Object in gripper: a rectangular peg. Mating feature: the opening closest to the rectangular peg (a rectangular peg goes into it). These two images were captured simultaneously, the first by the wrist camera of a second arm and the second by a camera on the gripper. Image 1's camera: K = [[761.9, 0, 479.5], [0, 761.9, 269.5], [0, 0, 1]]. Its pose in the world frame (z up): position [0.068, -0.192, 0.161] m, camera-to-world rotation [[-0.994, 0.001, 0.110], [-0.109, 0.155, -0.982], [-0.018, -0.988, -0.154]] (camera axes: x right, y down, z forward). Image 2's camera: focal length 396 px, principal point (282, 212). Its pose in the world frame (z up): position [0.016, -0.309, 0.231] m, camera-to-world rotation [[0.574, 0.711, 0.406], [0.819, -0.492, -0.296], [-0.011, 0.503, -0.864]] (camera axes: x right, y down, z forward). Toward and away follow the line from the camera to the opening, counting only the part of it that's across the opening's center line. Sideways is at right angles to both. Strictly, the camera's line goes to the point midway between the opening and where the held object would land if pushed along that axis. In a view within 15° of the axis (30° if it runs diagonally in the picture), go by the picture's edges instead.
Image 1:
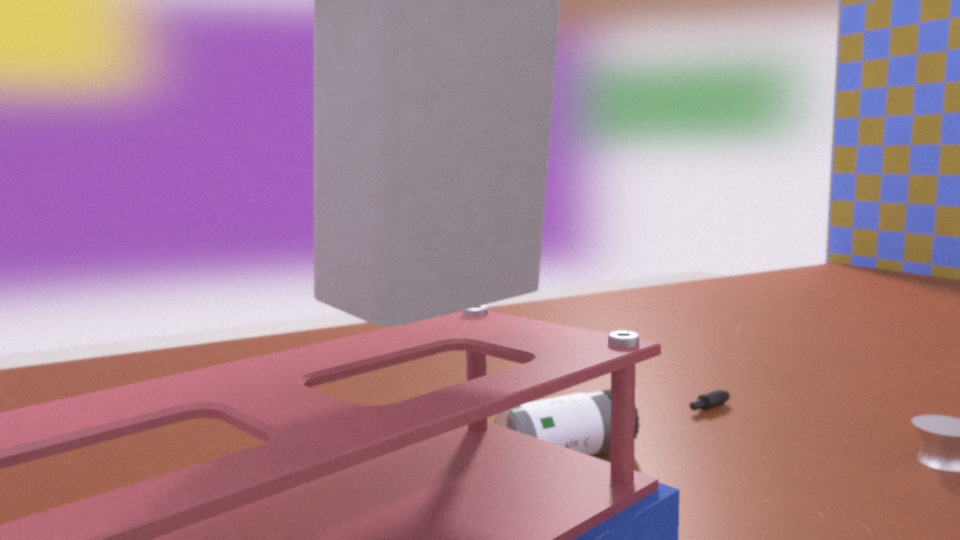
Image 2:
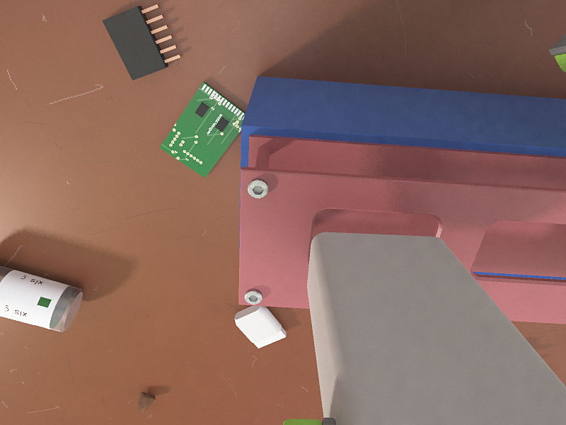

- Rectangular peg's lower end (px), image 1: (431, 291)
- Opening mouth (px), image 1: (422, 367)
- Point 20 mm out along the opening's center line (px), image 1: (418, 262)
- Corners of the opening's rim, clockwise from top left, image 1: (293, 378), (458, 337), (540, 356), (372, 407)
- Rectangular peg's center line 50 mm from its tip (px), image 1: (442, 11)
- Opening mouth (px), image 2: (373, 243)
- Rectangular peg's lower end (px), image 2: (374, 268)
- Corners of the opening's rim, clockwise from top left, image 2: (316, 209), (443, 217), (424, 275), (308, 268)
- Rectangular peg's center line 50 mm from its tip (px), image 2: (436, 407)
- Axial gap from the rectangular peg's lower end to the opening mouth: 14.2 mm
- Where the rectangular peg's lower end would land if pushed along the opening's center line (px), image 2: (366, 241)
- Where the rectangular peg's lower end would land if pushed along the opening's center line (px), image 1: (433, 365)
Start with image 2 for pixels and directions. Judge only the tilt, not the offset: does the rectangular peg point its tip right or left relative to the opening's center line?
Left
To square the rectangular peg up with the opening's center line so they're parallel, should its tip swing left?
No
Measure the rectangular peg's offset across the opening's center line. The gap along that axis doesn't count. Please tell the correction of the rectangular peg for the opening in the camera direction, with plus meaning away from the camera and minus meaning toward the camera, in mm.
+1.5 mm
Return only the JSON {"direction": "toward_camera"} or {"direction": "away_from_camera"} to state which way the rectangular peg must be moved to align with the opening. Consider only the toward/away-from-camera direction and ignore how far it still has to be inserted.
{"direction": "away_from_camera"}
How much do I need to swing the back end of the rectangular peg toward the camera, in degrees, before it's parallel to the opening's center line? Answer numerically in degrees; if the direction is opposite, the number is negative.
-6
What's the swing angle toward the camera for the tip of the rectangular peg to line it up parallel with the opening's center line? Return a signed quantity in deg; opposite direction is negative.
6
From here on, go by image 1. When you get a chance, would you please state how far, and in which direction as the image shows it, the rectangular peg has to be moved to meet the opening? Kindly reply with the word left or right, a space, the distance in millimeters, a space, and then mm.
left 2.2 mm
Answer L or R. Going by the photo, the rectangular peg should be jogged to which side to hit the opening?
L
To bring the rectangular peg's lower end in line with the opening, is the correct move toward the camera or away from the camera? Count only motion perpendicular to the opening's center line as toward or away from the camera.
Toward
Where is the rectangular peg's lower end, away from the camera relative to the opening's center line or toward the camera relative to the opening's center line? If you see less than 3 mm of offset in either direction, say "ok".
ok
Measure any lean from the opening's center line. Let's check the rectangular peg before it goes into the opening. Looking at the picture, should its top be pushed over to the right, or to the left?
Left
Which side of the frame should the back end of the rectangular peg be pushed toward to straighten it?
Left
